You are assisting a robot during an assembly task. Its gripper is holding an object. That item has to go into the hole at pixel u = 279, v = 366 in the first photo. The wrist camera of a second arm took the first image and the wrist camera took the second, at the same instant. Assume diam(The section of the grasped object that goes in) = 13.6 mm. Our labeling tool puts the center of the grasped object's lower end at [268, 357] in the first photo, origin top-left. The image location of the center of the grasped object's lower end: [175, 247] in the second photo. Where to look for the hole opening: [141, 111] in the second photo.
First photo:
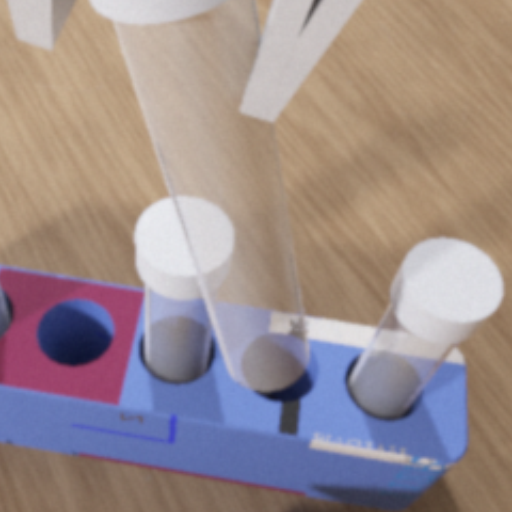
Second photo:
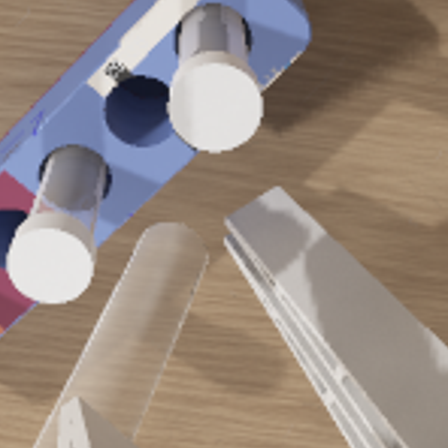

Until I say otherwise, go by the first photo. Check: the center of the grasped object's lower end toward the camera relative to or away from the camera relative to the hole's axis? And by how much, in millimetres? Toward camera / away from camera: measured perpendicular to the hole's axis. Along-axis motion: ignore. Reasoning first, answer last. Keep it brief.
The first photo: leading end at [268, 357], hole at [279, 366]
The second photo: leading end at [175, 247], hole at [141, 111]
Let g be the gap along the axis, d the offset away from the first photo's camera, and s the offset to the right in the first photo
s ≈ -2.6 mm
In the first photo it looks 0.7 mm out along the axis: 0.47 g + 0.88 d + 0.02 s = 0.7
In the second photo it looks 24.9 mm out along the axis: 0.36 g - 0.65 d - 0.67 s = 24.9
Solving: g = 33.5 mm, d = -17.1 mm
Answer: toward, 17.1 mm
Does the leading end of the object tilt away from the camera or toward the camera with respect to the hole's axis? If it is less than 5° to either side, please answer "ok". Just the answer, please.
ok
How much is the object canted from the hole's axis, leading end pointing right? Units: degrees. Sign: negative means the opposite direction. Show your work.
Leading end at [268, 357]
50 mm back along its center line: [207, 108]
If it were straight, that would be at [336, 135]
The difference has a component of 132.2 px left
At about 9.44 px/mm, that's 132.2 / 9.44 = 14.0 mm
Its tail end leans asin(14.0 / 50) = 16° that way, so its leading end points right
Answer: +16
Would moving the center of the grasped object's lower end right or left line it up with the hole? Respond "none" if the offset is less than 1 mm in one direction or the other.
right
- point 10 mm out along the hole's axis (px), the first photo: [287, 344]
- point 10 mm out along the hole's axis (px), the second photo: [139, 128]
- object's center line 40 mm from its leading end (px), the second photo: [109, 390]
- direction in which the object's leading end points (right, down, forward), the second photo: [0.38, -0.50, 0.78]
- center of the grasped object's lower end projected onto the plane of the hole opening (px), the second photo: [179, 176]
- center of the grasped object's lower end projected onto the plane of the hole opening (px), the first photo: [244, 434]
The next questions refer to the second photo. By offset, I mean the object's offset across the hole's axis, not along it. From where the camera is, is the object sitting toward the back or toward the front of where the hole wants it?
back
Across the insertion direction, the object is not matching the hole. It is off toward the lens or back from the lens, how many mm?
Back from the lens, 14.4 mm.
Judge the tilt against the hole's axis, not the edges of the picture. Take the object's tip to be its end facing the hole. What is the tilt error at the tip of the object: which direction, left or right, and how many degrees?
Right, 12°
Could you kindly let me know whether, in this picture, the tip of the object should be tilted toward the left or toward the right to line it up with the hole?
The tip should be tilted toward the left.
